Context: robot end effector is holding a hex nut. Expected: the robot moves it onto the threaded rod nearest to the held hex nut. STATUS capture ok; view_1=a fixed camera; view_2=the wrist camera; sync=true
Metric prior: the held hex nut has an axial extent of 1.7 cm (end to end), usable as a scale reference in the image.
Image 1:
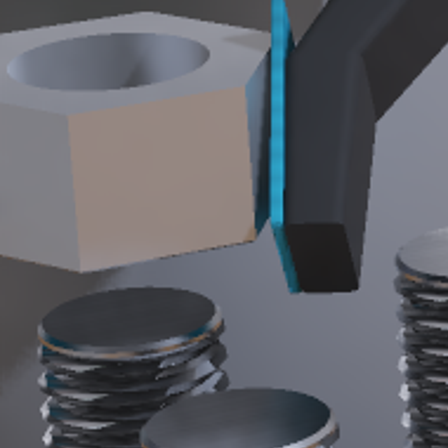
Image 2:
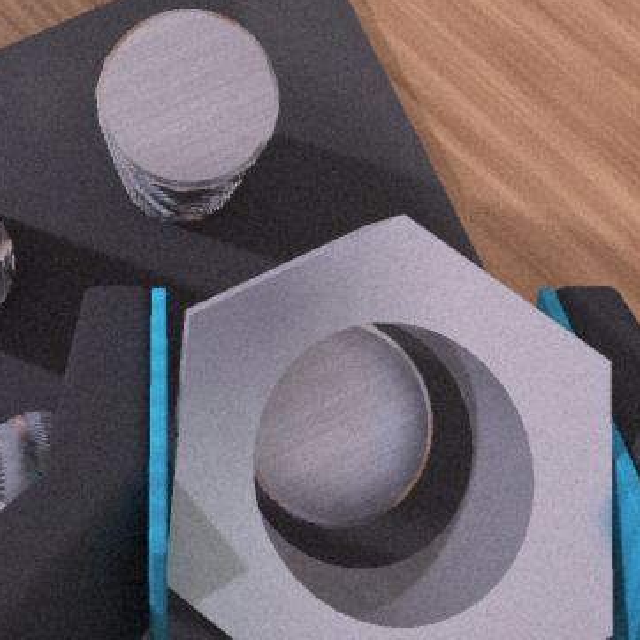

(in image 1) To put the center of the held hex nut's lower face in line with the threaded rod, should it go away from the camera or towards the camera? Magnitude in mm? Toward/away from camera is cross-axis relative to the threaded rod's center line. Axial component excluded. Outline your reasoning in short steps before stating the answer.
Leading end at (121, 215), threaded rod at (129, 316)
Gap along the axis ≈ 11.3 mm
Pushed straight on, it lands at (129, 315)
Its miss has a component of 1.1 px away from the camera
Scale that way ≈ 3.18 px/mm
Offset = 1.1 / 3.18 = 0.3 mm
Final answer: towards, 0.3 mm
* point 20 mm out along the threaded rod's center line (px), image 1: (114, 137)
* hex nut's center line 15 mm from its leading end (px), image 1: (110, 79)
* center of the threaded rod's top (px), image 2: (336, 419)
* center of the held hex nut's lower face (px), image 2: (355, 438)
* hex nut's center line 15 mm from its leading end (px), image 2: (388, 465)
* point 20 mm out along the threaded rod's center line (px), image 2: (372, 448)
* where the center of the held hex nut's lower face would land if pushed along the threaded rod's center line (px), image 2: (336, 423)
